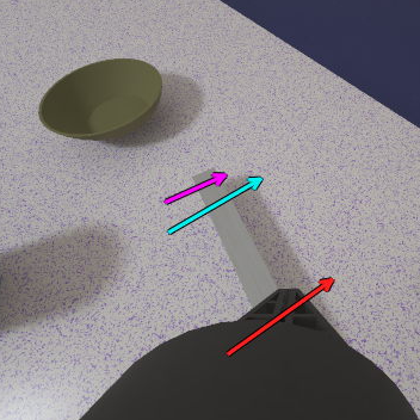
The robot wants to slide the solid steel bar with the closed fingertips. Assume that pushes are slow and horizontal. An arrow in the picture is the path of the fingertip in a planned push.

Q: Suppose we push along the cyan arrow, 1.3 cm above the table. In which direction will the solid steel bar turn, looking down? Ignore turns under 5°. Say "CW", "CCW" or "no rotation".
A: CW

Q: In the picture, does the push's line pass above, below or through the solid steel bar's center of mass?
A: Above it

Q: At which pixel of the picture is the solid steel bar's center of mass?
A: (245, 257)

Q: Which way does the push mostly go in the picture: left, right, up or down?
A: right

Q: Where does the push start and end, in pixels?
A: From (169, 231) to (260, 179)
